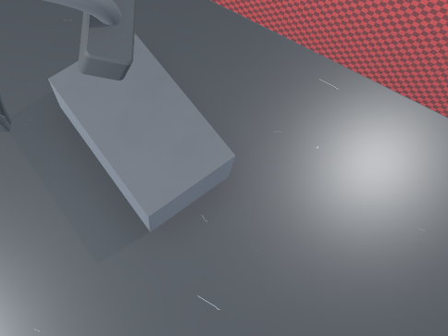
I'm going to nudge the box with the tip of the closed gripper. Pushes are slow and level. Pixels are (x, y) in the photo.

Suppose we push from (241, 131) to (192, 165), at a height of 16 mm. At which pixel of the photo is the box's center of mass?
(140, 129)

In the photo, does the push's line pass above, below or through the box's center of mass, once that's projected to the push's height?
Below it

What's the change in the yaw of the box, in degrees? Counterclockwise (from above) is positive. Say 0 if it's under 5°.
-17
